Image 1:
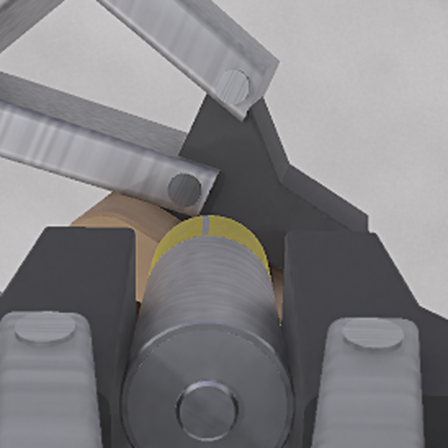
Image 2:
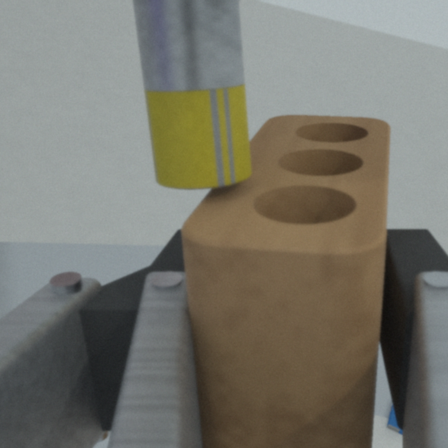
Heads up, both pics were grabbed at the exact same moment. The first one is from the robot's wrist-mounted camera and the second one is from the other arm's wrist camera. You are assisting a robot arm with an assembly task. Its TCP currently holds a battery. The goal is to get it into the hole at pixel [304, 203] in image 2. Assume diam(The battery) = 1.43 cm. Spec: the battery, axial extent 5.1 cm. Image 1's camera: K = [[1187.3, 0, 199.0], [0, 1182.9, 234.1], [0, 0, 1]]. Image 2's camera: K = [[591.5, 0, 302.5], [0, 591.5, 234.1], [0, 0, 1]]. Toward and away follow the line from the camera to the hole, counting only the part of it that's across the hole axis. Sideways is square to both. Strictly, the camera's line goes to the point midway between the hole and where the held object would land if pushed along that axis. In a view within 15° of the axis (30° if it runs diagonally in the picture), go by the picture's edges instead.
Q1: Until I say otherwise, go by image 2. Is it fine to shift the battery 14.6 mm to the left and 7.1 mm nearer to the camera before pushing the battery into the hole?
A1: No. That move goes the wrong way. Swing the battery's tail end 2° to the right and 6° nearer to the camera, pivoting on its tip. Move the battery 14.6 mm to the right and 7.1 mm nearer to the camera. Then guide it straight in.
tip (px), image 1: (209, 272)
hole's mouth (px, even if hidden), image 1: (120, 354)
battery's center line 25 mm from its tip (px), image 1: (208, 325)
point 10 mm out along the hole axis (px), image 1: (104, 378)
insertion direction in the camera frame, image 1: [0.12, -0.18, 0.98]
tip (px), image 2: (204, 178)
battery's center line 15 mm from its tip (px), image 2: (194, 76)
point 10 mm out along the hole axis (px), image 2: (304, 135)
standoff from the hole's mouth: 1.7 mm
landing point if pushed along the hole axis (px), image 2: (205, 189)
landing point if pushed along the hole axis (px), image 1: (211, 269)
